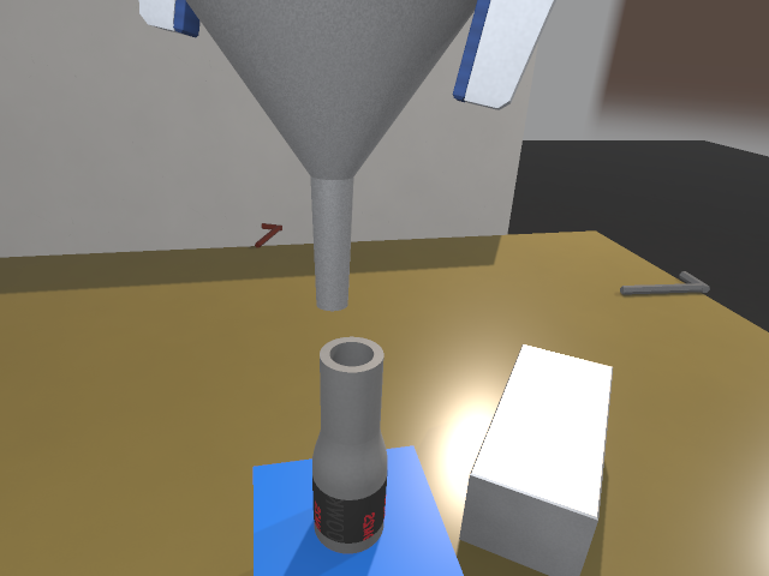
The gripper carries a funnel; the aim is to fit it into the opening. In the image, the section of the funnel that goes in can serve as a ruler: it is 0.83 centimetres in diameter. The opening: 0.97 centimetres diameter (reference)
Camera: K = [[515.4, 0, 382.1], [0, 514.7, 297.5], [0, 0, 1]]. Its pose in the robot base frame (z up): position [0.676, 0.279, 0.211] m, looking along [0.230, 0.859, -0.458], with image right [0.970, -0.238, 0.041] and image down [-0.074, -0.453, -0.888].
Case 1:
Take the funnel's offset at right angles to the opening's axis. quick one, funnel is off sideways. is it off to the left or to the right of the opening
to the left

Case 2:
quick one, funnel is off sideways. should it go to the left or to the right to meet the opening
to the right

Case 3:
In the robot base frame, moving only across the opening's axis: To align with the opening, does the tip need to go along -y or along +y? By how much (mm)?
3.3 mm -y

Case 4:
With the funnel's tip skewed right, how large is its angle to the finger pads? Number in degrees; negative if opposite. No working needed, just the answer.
+10

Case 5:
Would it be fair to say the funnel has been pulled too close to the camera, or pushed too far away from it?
pushed

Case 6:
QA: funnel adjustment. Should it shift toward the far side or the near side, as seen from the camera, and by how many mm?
Near side, 2.6 mm

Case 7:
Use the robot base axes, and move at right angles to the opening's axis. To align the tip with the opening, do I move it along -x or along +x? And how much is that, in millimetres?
3.7 mm +x

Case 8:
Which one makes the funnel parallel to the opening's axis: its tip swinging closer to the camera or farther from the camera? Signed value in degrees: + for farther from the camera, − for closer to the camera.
+4

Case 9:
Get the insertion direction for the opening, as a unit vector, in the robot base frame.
[0.00, 0.00, -1.00]

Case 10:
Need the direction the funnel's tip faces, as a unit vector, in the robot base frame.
[-0.01, -0.06, -1.00]

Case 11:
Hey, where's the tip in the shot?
[332, 304]

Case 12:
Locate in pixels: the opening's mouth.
[351, 353]

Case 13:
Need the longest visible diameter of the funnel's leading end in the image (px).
31

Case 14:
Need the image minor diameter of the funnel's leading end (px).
13

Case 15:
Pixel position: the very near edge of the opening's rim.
[352, 366]

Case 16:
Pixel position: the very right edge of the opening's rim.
[373, 353]

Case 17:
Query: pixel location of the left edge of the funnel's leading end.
[316, 304]

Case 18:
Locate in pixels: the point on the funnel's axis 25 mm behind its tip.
[332, 186]

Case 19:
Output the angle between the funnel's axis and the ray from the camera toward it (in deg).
66

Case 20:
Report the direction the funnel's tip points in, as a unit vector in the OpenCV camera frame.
[-0.04, 0.92, 0.40]

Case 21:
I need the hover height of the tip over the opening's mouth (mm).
10.7
